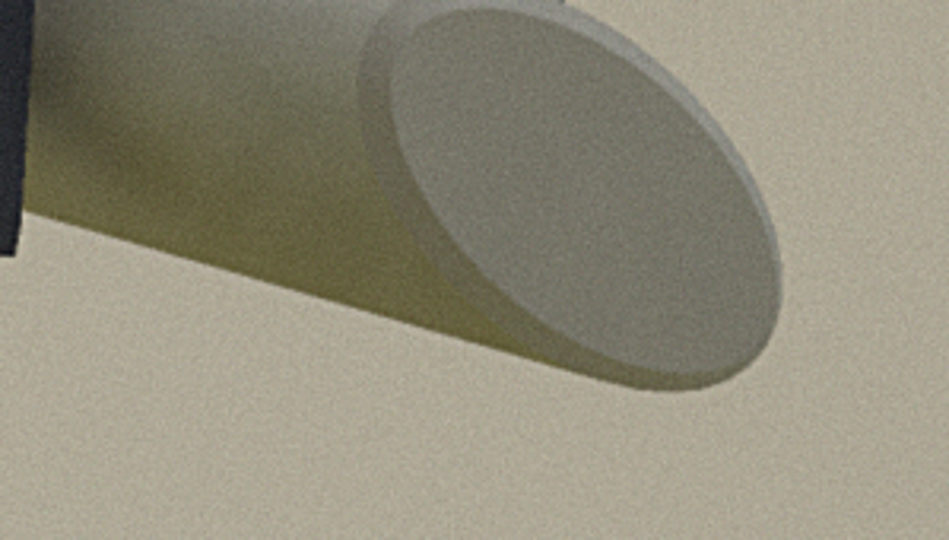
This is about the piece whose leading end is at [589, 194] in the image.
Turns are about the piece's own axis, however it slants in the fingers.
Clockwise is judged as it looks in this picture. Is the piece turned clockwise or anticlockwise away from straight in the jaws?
Clockwise
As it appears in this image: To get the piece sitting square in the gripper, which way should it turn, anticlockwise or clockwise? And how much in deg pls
Anticlockwise, 30°
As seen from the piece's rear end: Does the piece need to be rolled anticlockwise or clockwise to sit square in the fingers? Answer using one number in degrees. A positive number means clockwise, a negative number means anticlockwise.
30
